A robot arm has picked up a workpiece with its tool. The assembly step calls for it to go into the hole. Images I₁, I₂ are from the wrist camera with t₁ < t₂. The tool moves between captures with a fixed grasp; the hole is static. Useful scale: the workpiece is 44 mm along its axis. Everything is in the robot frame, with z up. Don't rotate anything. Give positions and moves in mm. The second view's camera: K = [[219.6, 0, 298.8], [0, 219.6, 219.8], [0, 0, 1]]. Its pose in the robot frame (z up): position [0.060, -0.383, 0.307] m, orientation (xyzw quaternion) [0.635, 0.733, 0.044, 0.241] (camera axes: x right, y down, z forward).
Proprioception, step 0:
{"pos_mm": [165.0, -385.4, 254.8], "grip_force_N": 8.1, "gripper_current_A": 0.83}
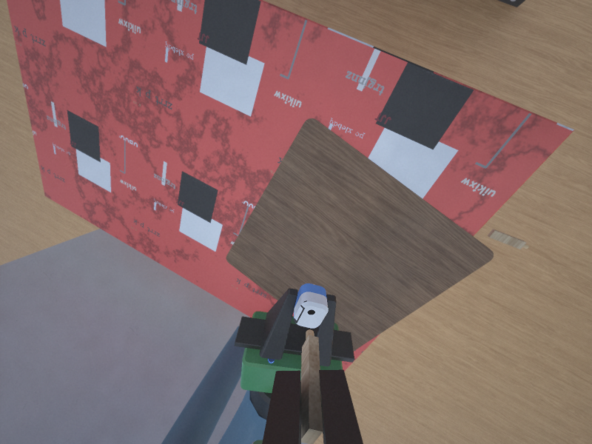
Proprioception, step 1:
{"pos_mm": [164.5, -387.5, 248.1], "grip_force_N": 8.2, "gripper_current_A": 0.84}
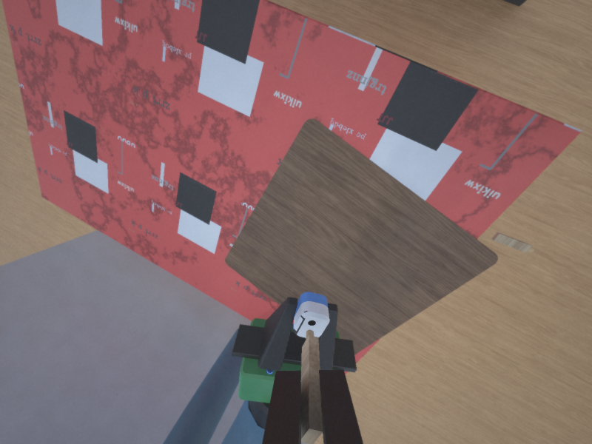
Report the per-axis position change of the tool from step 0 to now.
[-0.5, -2.1, -6.7]
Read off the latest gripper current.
0.84 A
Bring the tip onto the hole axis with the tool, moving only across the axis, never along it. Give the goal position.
[163.2, -386.4, 247.9]
